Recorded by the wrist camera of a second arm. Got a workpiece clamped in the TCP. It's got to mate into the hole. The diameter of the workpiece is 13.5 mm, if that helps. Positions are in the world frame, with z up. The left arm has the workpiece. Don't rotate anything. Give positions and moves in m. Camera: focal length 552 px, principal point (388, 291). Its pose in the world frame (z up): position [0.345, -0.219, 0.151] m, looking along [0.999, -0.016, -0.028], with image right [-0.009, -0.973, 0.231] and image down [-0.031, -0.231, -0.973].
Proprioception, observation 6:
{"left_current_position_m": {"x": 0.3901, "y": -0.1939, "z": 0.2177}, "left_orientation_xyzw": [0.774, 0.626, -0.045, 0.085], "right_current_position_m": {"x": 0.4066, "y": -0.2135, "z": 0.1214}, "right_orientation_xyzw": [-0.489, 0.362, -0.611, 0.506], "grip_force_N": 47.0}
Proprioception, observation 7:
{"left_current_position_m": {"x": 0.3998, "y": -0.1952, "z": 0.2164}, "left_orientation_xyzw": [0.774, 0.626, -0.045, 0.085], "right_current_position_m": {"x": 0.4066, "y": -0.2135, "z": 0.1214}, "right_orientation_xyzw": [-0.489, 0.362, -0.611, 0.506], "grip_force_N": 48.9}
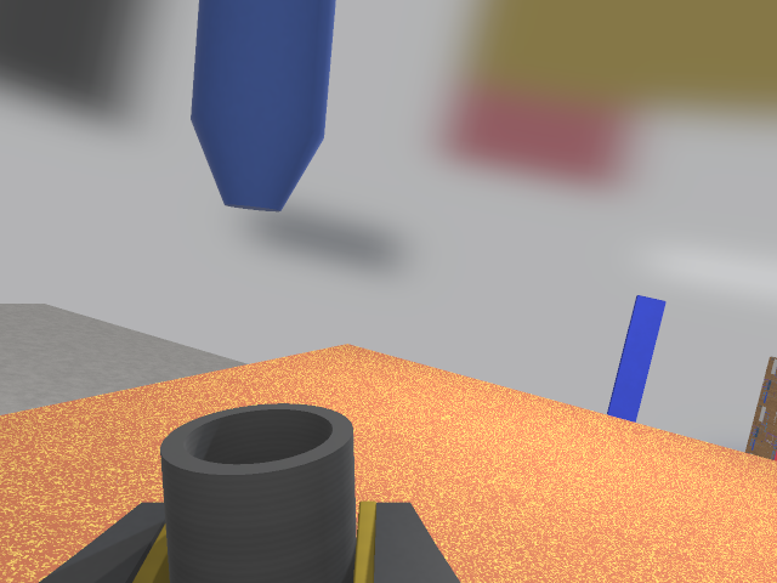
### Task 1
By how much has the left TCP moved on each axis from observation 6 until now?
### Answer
{"x": 0.0097, "y": -0.0013, "z": -0.0013}
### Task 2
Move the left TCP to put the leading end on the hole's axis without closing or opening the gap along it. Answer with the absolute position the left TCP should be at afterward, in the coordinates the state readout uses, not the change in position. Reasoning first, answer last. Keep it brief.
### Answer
Now at {"x": 0.3998, "y": -0.1952, "z": 0.2164}
Move by {"x": -0.0059, "y": -0.0011, "z": -0.0003}
x: 0.3998 - 0.0059 = 0.3939
y: -0.1952 - 0.0011 = -0.1963
z: 0.2164 - 0.0003 = 0.2161
Answer: {"x": 0.3939, "y": -0.1963, "z": 0.2161}
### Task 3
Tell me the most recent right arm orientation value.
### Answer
[-0.489, 0.362, -0.611, 0.506]
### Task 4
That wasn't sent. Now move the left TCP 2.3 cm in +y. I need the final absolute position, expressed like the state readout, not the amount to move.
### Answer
{"x": 0.3998, "y": -0.1722, "z": 0.2164}
